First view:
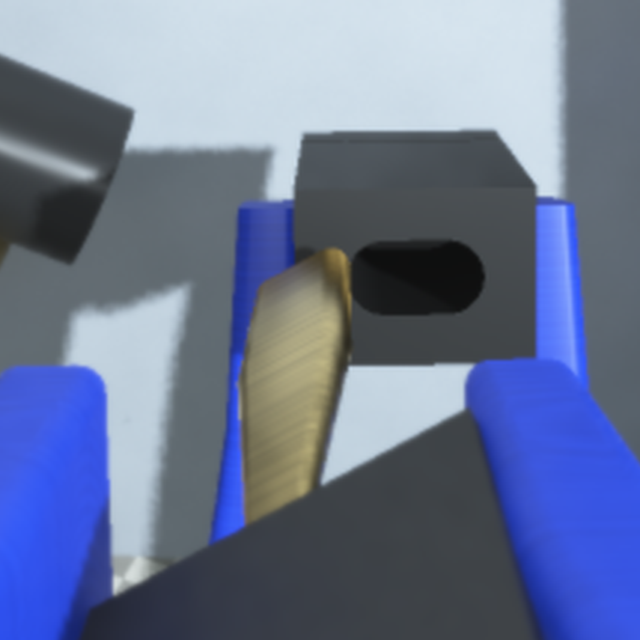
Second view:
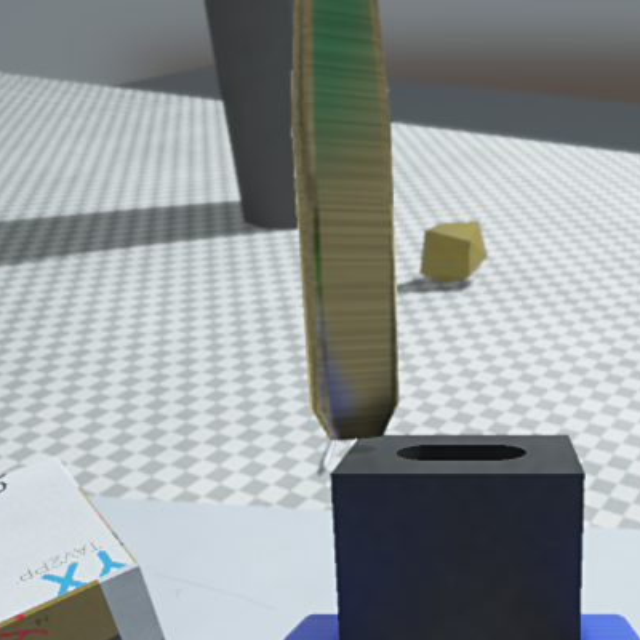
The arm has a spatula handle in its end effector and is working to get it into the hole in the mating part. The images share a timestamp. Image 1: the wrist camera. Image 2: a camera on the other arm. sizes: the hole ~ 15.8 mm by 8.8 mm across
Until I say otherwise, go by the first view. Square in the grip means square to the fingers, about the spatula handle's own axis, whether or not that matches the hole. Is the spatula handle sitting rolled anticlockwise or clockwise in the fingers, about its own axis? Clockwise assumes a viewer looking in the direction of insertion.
Anticlockwise

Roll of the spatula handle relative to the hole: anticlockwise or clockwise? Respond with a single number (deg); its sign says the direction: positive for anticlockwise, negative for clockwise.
28

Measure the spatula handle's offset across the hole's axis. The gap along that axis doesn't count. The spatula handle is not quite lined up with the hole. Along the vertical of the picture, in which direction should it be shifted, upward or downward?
Downward

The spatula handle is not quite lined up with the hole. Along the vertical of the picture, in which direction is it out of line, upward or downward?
Upward
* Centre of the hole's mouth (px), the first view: [415, 277]
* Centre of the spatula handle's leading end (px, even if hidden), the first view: [303, 273]
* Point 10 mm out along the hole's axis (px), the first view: [420, 299]
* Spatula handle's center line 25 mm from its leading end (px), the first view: [297, 333]
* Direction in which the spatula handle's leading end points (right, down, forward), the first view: [-0.01, -0.14, 0.99]
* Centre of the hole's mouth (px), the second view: [461, 452]
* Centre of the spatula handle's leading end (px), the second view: [356, 437]
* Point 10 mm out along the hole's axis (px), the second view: [460, 370]
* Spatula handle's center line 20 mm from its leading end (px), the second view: [349, 268]
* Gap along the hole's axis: 1.7 mm
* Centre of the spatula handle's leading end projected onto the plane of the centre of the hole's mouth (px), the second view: [357, 450]
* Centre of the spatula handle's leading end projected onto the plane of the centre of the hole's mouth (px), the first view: [304, 269]
